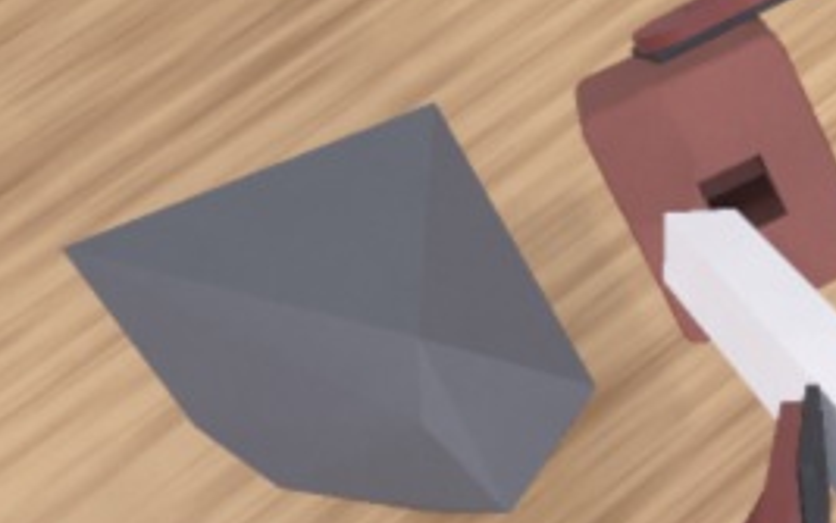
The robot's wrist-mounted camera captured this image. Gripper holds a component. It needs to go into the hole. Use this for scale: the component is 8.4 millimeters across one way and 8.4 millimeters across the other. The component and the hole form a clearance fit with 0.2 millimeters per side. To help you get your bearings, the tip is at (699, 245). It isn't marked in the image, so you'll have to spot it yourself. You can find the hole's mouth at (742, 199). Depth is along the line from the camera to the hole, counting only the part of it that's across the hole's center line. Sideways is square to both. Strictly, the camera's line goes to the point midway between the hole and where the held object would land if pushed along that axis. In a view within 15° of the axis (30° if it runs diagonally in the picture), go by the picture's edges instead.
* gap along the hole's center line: 11.3 mm
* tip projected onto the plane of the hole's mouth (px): (690, 221)
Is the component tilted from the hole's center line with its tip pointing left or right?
left
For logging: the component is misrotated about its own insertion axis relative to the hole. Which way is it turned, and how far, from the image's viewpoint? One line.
clockwise 26 degrees
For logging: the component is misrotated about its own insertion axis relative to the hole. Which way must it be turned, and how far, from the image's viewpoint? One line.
counterclockwise 26 degrees
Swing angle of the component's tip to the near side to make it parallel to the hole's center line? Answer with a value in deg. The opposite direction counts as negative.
-8
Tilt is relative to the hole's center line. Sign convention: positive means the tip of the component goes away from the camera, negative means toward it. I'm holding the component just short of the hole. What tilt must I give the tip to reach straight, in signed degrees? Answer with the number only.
8
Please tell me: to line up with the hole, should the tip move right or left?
right
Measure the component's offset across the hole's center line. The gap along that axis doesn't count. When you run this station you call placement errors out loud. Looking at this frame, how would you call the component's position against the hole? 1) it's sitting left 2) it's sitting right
1
